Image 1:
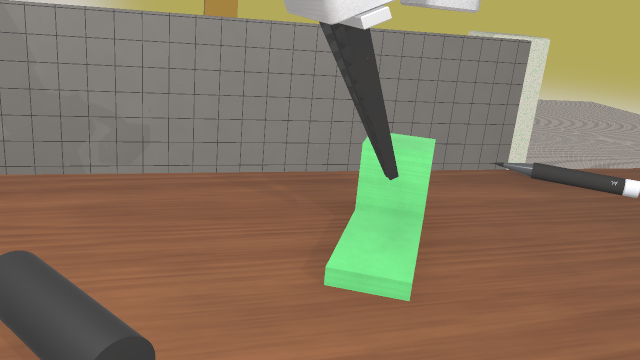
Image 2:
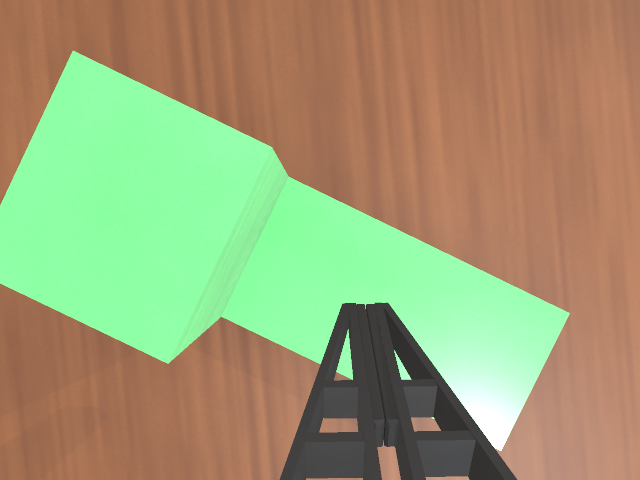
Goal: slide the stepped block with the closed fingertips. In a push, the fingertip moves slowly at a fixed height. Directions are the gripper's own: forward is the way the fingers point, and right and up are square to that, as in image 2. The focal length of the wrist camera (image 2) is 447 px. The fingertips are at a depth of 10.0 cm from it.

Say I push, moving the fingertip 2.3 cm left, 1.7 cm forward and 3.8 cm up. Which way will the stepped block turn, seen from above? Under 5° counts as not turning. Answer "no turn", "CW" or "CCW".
CCW
